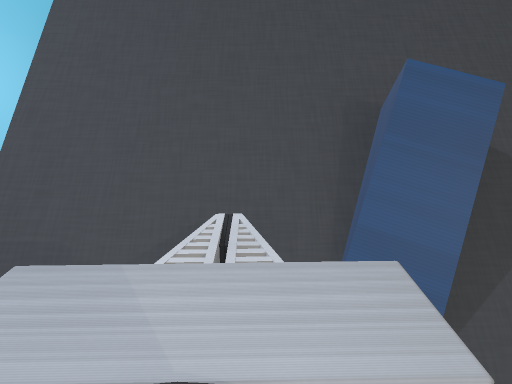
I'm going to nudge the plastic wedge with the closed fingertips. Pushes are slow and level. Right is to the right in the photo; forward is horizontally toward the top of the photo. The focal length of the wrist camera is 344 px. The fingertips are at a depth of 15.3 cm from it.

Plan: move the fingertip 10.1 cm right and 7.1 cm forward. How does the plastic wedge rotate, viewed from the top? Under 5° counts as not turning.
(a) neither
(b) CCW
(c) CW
c

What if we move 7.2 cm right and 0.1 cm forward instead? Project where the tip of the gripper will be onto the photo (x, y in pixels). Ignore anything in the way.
(390, 229)

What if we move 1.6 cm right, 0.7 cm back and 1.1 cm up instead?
(266, 239)

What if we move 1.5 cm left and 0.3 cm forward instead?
(196, 225)
